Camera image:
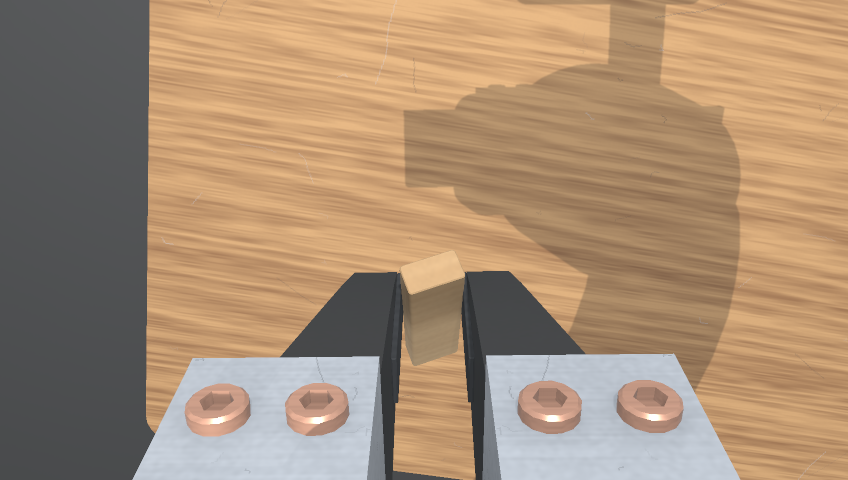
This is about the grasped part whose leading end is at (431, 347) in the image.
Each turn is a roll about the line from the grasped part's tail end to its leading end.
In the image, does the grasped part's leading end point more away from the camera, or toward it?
away

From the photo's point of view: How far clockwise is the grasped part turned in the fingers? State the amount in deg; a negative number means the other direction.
-19
